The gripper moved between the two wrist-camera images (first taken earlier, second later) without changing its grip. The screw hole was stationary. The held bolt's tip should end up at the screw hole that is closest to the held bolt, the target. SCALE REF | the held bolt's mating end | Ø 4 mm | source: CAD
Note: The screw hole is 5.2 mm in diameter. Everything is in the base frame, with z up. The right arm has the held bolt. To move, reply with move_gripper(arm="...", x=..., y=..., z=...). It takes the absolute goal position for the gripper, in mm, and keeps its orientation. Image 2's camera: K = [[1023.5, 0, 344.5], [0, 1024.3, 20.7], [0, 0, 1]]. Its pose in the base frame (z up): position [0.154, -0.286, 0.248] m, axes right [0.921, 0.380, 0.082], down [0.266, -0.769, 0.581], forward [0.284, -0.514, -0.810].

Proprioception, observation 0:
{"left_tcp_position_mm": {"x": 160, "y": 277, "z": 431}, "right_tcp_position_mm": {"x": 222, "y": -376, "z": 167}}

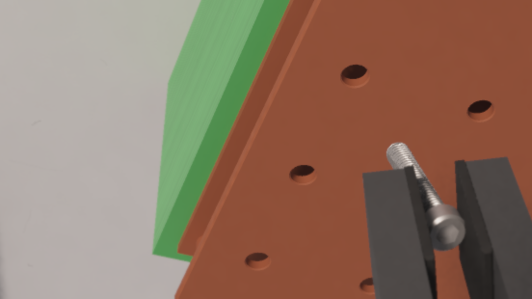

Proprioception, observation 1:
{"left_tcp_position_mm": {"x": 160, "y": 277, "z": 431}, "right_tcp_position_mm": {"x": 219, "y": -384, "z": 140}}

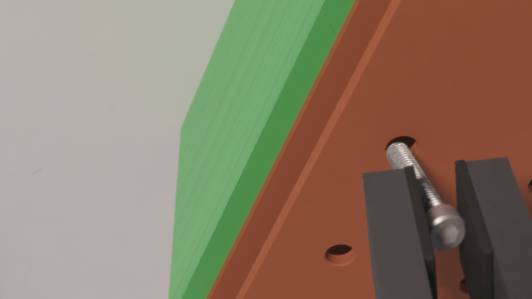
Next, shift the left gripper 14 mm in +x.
move_gripper(arm="left", x=174, y=277, z=431)
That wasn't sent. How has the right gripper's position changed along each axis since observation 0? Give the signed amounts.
{"x": -3, "y": -8, "z": -27}
